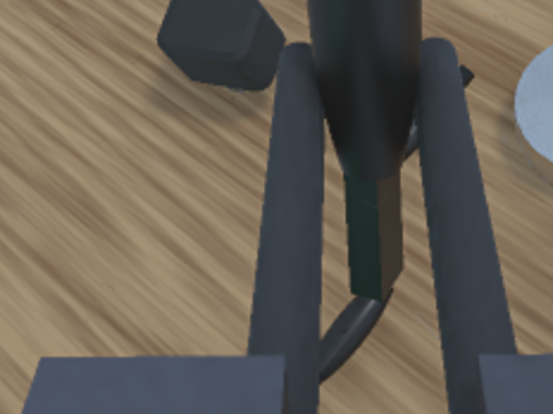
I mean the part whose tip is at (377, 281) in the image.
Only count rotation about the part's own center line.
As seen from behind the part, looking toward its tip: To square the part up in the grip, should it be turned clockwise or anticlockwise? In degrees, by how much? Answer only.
24° anticlockwise

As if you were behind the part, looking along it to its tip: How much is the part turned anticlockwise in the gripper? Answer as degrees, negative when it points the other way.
-24

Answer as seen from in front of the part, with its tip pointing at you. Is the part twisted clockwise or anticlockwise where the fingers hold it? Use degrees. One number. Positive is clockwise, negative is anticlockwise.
-24

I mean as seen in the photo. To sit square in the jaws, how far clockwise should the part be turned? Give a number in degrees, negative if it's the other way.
-24
